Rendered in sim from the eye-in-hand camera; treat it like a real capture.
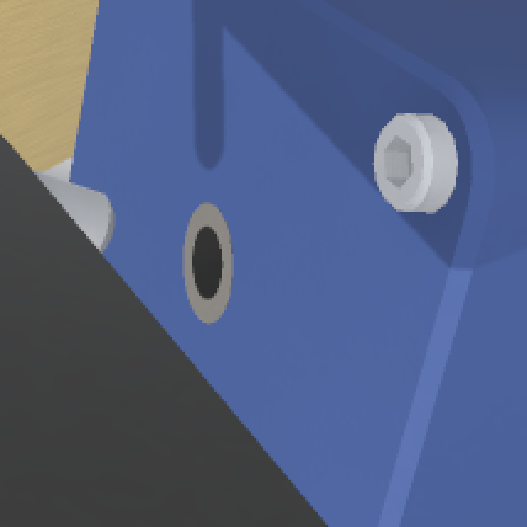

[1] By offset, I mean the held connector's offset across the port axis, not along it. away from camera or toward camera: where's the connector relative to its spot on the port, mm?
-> toward camera, 1.9 mm
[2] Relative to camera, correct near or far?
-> Far
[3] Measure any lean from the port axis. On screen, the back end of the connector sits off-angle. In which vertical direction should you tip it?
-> Down
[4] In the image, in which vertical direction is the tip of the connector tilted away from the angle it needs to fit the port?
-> Down
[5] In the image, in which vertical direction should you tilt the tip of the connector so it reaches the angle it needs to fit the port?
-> Up
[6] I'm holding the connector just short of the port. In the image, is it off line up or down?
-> up
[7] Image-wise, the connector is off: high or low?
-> High
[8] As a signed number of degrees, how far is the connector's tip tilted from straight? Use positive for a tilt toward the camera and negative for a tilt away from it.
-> -6.2°
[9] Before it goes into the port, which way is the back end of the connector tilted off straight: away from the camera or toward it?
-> The back end is tilted 6.2° toward the camera.
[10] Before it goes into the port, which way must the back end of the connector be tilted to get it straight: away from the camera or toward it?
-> The back end must be tilted 6.2° away from the camera.
